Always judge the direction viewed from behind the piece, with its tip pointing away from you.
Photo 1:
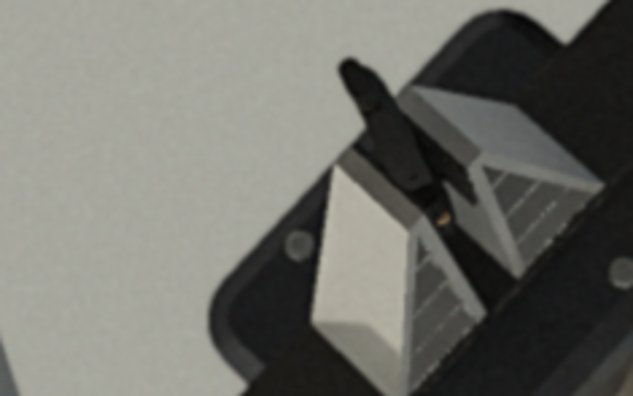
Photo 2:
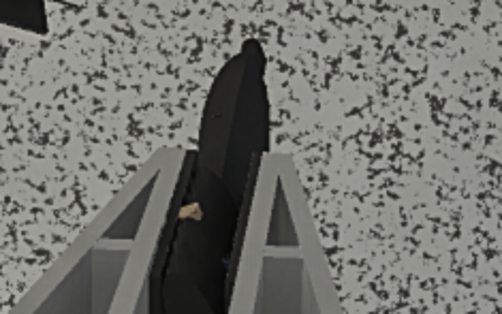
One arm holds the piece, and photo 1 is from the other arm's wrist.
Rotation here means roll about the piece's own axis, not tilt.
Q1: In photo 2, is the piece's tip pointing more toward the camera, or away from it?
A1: Away
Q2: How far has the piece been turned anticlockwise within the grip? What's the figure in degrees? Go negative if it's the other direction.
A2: 23
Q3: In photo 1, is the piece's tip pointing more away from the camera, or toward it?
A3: Toward
